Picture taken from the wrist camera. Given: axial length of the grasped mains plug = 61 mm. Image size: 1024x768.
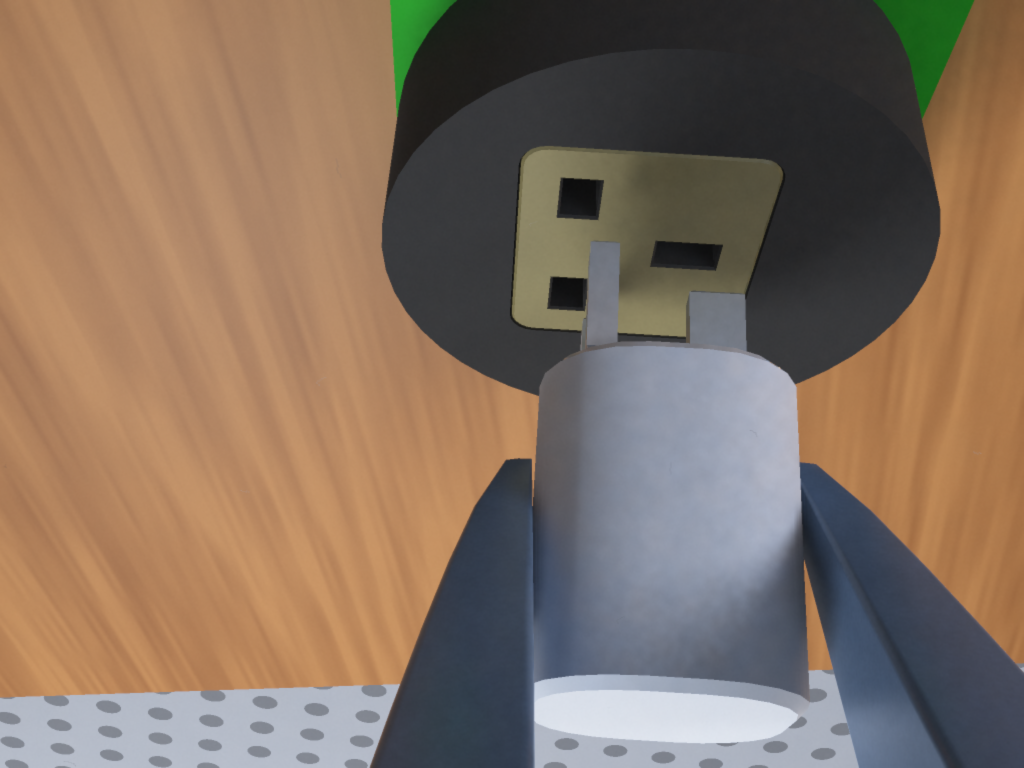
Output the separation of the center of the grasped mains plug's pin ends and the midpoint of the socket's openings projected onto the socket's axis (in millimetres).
8.0
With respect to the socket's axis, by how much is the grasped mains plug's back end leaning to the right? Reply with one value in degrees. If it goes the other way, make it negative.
-2
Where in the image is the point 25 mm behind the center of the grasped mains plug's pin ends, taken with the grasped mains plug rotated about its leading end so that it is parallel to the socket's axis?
(668, 440)
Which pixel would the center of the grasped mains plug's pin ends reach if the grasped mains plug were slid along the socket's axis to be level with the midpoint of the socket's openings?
(662, 252)
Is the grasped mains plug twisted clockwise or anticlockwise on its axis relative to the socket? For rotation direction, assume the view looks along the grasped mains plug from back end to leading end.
anticlockwise
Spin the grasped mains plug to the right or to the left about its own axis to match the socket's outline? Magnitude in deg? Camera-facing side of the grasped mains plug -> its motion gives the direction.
2° right
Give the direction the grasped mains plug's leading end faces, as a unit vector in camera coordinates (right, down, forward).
[0.06, -0.90, 0.43]
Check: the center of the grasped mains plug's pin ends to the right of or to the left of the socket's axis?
right
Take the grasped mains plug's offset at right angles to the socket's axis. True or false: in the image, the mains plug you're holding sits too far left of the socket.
False
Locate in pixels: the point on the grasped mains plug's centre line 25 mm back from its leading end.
(662, 452)
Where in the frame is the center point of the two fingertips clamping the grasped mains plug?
(658, 471)
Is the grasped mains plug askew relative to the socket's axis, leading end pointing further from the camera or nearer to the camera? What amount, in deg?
8° nearer
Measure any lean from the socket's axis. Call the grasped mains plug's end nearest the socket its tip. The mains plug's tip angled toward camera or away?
toward
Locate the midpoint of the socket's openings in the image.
(636, 252)
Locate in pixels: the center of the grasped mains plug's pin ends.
(664, 294)
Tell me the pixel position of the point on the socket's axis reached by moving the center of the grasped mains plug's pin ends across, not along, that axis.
(637, 294)
